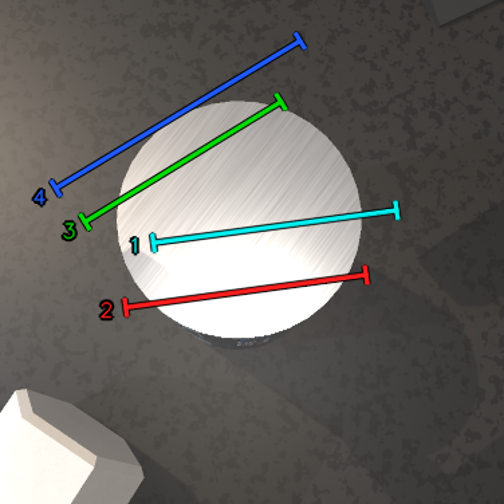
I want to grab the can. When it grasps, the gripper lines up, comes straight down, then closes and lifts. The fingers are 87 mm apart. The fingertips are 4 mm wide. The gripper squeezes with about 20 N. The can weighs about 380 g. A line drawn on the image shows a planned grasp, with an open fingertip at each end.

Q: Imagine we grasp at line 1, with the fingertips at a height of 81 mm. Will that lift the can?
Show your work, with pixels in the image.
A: Open fingertips: (153, 242) and (396, 210)
Way in: a finger hits the can at (134, 228).
Answer: No.
